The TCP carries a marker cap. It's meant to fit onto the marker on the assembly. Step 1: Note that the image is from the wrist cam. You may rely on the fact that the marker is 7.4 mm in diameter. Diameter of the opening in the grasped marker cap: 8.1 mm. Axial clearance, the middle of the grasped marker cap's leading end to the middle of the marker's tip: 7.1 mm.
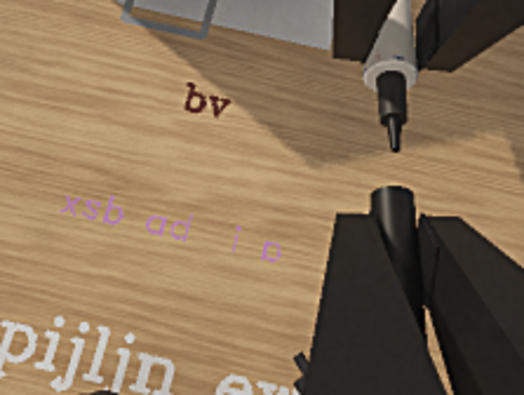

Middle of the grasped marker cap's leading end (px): x=391, y=194
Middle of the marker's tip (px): x=395, y=150
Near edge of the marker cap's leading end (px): x=391, y=185
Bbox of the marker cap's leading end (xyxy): [369, 185, 414, 202]
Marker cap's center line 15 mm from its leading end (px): x=396, y=256
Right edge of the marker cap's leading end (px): x=414, y=192
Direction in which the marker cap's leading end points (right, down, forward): [0.02, -0.87, 0.49]
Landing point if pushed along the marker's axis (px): x=390, y=167
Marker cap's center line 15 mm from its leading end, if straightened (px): x=395, y=254
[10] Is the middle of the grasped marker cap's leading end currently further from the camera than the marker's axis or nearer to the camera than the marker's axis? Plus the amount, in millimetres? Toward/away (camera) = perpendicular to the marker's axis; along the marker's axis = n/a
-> Further, 8.1 mm
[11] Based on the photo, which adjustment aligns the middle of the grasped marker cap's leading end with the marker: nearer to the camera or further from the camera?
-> Nearer
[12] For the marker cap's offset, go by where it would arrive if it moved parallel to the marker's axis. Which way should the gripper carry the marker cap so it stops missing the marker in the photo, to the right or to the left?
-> It should carry it to the right.
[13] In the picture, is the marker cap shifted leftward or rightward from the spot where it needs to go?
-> It's shifted leftward.
